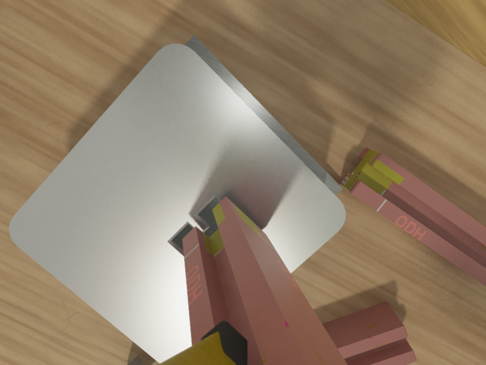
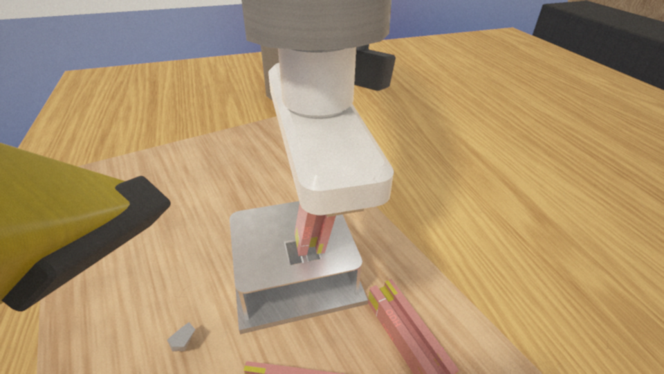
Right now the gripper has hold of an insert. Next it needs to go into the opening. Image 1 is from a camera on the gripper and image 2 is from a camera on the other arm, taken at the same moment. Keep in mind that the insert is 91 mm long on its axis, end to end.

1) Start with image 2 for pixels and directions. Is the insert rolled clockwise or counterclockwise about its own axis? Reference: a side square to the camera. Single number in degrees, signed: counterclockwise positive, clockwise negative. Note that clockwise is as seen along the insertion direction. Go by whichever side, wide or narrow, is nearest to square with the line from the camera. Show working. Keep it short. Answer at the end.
Across its tip, its midline runs from (297, 244) to (321, 242)
Square to the camera, that would run from (297, 240) to (321, 246)
So it's rolled about 22° counterclockwise
=> +22
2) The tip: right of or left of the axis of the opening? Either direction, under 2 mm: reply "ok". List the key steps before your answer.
Tip at (309, 243), opening at (302, 250)
Gap along the axis ≈ 6.1 mm
Pushed straight in, it lands at (309, 248)
Its miss has a component of 7.2 px right
Scale that way ≈ 1.14 px/mm
Offset = 7.2 / 1.14 = 6.3 mm
=> right
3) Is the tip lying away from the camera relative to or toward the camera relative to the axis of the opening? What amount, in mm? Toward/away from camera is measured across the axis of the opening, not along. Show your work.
Image 2: tip at (309, 243), opening at (302, 250)
Image 1: tip at (224, 235), opening at (215, 241)
Let g be the gap along the axis, d the offset away from image 2's camera, and s the offset to the right in image 2
s ≈ 6.3 mm
In image 2 it looks 5.3 mm out along the axis: 0.66 g + 0.75 d - 0.01 s = 5.3
In image 1 it looks -3.0 mm out along the axis: 0.4 g - 0.6 d - 0.69 s = -3.0
Solving: g = 6.1 mm, d = 1.8 mm
=> away, 1.8 mm
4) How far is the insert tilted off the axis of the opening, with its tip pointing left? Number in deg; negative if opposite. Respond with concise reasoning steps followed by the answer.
Tip at (309, 243)
30 mm back along its center line: (314, 223)
If it were straight, that would be at (308, 218)
The difference has a component of 5.4 px right
At about 1.23 px/mm, that's 5.4 / 1.23 = 4.4 mm
Its tail end leans asin(4.4 / 30) = 8° that way, so its tip points left
=> +8
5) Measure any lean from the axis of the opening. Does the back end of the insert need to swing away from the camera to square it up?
Yes
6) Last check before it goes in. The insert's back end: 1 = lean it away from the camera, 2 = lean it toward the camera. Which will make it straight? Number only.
1
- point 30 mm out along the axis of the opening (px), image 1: (207, 278)
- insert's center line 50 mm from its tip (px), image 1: (254, 319)
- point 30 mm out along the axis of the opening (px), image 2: (300, 225)
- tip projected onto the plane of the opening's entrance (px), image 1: (225, 230)
